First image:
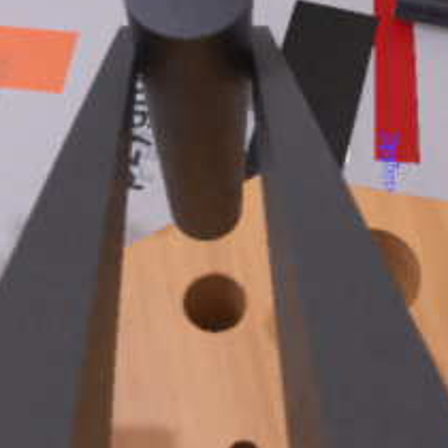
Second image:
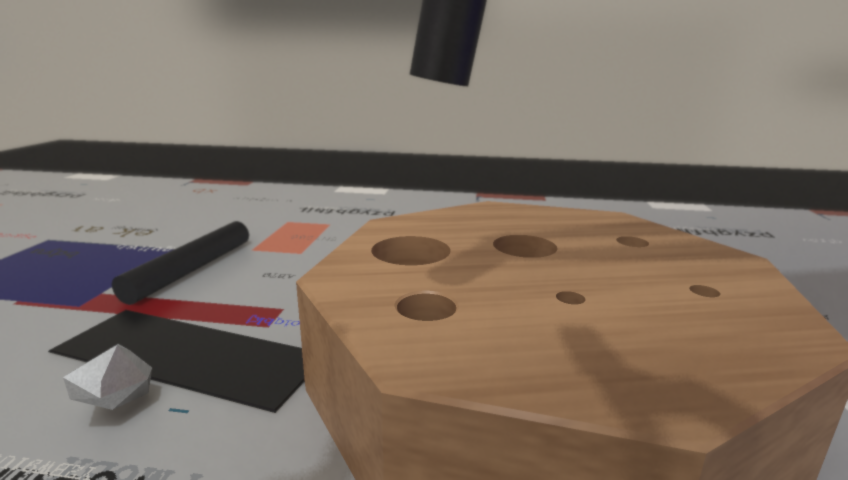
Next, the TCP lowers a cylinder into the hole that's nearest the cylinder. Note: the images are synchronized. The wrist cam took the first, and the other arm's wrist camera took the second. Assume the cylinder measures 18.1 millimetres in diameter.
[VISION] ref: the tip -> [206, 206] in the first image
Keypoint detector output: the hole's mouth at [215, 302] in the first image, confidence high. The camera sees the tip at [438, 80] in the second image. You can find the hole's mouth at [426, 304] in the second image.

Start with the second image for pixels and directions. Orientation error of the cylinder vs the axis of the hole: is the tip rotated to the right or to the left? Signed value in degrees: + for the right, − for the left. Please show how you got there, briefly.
Tip at [438, 80]
20 mm back along its center line: [453, 7]
If it were straight, that would be at [440, 6]
The difference has a component of 12.6 px to the right
At about 3.51 px/mm, that's 12.6 / 3.51 = 3.6 mm
Its top leans asin(3.6 / 20) = 10° that way, so its tip points to the left
Answer: -10
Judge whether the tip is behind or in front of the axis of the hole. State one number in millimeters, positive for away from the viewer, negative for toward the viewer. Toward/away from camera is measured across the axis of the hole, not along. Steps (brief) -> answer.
The second image: tip at [438, 80], hole at [426, 304]
The first image: tip at [206, 206], hole at [215, 302]
Let g be the gap along the axis, d the offset away from the second image's camera, and s the offset to the right in the second image
s ≈ 2.6 mm
In the second image it looks 66.8 mm out along the axis: 0.88 g + 0.47 d = 66.8
In the first image it looks -0.8 mm across the axis (right is positive): 1.0 d - 0.04 s = -0.8
Solving: g = 76.3 mm, d = -0.7 mm
Answer: -0.7
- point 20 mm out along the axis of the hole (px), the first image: [213, 280]
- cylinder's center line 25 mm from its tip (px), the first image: [203, 174]
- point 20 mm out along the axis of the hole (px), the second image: [427, 252]
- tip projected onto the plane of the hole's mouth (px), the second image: [434, 306]
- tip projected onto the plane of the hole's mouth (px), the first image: [213, 309]
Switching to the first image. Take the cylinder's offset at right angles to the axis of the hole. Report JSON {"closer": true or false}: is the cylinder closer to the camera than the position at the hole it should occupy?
{"closer": true}
